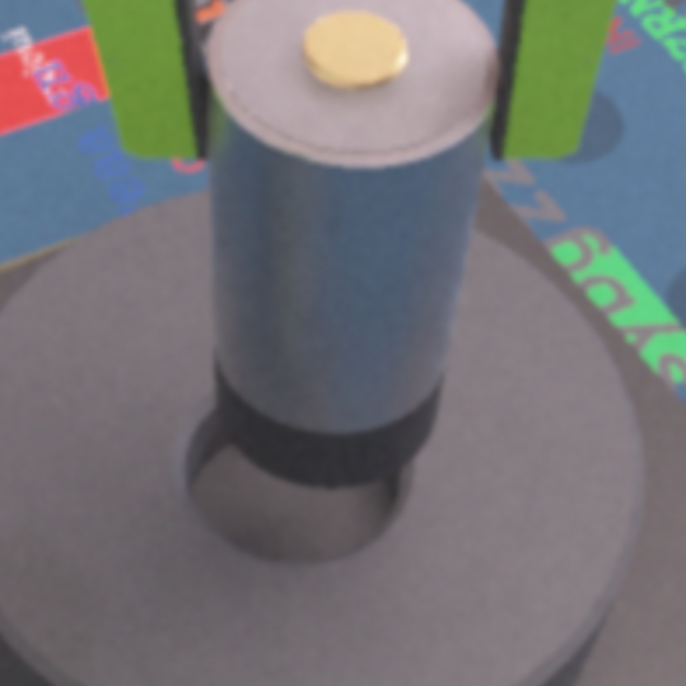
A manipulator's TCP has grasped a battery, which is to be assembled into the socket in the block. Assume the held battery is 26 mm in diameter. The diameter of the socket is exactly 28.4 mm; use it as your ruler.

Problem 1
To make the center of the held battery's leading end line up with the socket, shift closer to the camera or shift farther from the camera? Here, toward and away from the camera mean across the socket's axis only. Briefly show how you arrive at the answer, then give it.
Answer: Tip at (326, 397), socket at (293, 461)
Gap along the axis ≈ 20.4 mm
Pushed straight in, it lands at (319, 493)
Its miss has a component of 29.7 px closer to the camera
Scale that way ≈ 6.46 px/mm
Offset = 29.7 / 6.46 = 4.6 mm
Final answer: farther
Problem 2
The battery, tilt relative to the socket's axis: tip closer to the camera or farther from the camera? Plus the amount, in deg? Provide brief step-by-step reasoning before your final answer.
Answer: Tip at (326, 397)
50 mm back along its center line: (354, 55)
If it were straight, that would be at (354, 55)
The difference has a component of 0.0 px closer to the camera
At about 7.78 px/mm, that's 0.0 / 7.78 = 0.0 mm
Its back end leans asin(0.0 / 50) = 0° that way
Final answer: 0°
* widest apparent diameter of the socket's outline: 219 px
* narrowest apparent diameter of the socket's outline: 180 px
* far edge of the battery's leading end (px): (332, 311)
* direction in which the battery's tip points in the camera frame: [-0.06, 0.52, 0.85]
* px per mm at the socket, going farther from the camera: 6.4
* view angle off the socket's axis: 34°
